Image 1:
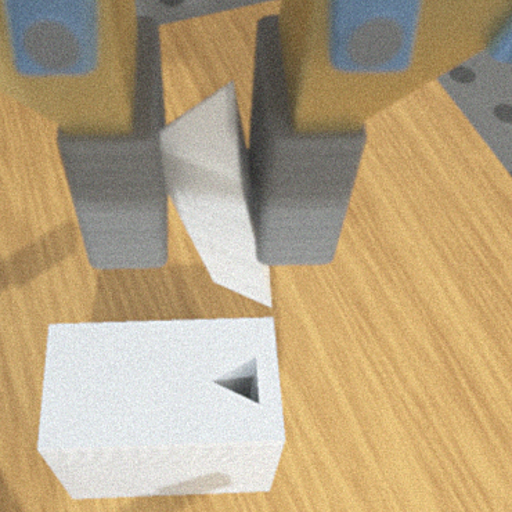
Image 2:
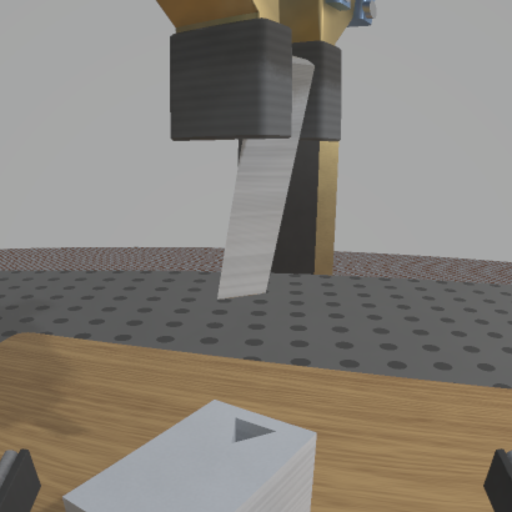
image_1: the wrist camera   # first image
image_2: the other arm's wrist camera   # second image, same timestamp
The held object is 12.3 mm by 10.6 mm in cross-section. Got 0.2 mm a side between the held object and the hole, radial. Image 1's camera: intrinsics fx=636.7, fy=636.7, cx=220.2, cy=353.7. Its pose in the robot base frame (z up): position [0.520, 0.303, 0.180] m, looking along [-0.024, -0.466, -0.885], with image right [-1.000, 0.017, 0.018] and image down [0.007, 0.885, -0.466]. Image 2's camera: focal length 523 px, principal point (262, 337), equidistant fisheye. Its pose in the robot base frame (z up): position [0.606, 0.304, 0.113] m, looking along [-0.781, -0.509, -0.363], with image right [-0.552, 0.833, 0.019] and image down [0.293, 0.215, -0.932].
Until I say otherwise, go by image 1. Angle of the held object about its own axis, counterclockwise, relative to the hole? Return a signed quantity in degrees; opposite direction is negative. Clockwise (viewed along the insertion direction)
-1
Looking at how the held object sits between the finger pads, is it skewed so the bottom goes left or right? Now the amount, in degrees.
right, 10 degrees
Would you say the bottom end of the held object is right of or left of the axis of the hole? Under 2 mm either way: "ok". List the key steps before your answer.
Bottom at (251, 279), hole at (242, 380)
Gap along the axis ≈ 36.7 mm
Pushed straight in, it lands at (242, 365)
Its miss has a component of 2.0 px left
Scale that way ≈ 4.16 px/mm
Offset = 2.0 / 4.16 = 0.5 mm
Final answer: ok
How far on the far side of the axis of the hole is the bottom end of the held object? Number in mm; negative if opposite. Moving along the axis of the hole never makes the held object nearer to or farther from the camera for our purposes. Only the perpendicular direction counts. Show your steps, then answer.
Image 1: bottom at (251, 279), hole at (242, 380)
Image 2: bottom at (235, 290), hole at (247, 430)
Let g be the gap along the axis, d the offset away from image 1's camera, and s the offset to the right in image 1
s ≈ -0.5 mm
In image 1 it looks 19.4 mm out along the axis: 0.43 g + 0.9 d = 19.4
In image 2 it looks 32.5 mm out along the axis: 0.85 g + 0.35 d + 0.39 s = 32.5
Solving: g = 36.8 mm, d = 4.0 mm
Final answer: 4.0
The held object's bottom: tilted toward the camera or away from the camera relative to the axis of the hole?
away
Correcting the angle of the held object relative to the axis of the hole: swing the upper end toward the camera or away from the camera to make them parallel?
away
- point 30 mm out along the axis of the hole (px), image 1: (249, 315)
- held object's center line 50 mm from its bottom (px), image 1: (210, 151)
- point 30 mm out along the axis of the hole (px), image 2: (248, 320)
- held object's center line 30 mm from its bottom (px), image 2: (256, 170)
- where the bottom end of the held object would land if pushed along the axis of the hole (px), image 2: (235, 425)
